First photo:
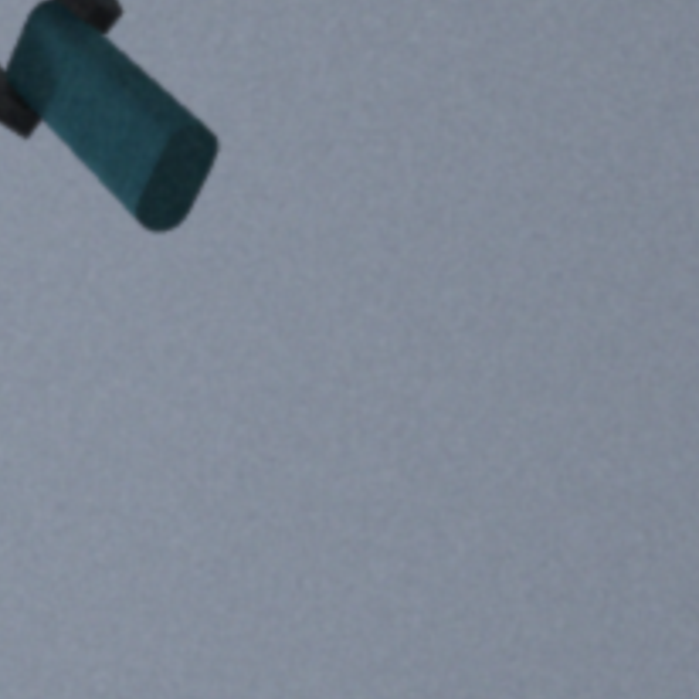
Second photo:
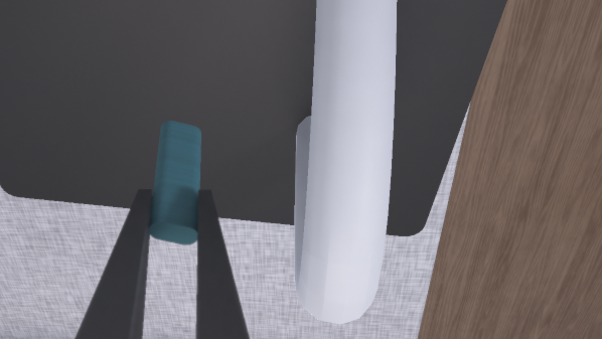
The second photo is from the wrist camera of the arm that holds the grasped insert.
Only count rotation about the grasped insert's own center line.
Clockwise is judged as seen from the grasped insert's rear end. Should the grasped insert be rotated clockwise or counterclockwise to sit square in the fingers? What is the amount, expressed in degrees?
counterclockwise, 15.4°
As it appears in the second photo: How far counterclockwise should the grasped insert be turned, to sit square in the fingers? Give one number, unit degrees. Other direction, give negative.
15.4
